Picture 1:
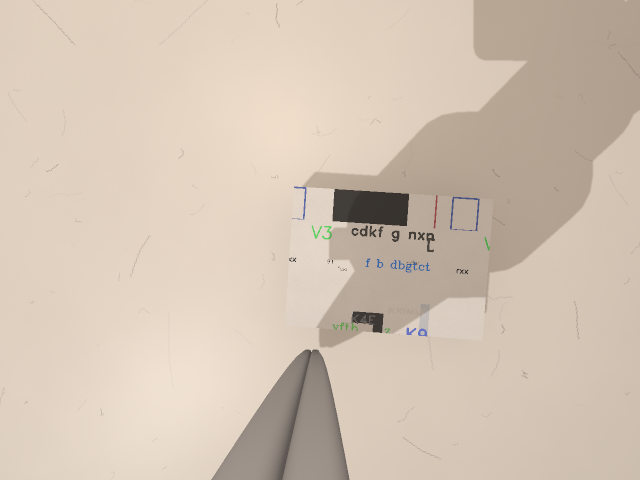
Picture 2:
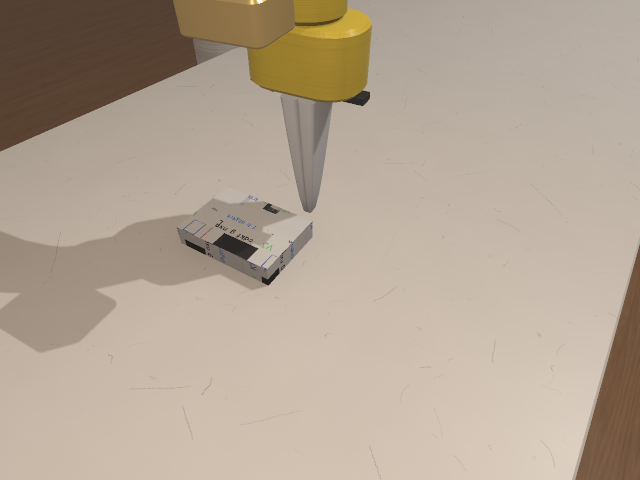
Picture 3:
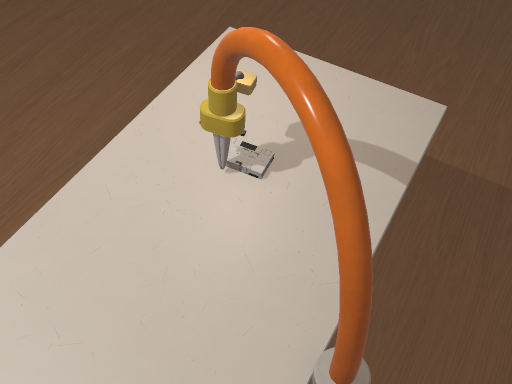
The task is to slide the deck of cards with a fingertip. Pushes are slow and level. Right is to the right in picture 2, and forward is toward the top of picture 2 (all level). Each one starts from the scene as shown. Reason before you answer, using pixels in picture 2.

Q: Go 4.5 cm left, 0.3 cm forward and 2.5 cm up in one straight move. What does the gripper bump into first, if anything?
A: Path of the gripper's tip: (309, 209) to (257, 185)
Height above the table: 1.3 cm to 3.8 cm
Nothing is in the way.
Answer: Nothing

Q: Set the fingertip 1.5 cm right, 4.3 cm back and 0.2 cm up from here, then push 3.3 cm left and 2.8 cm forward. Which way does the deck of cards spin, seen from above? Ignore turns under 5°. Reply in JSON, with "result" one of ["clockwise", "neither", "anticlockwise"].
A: Center of mass: (246, 232)
Path: (326, 241) to (288, 219)
Looking along the push, its line passes 3.2 cm right of the center of mass.
Pushing on the right turns it counterclockwise.
Answer: {"result": "anticlockwise"}
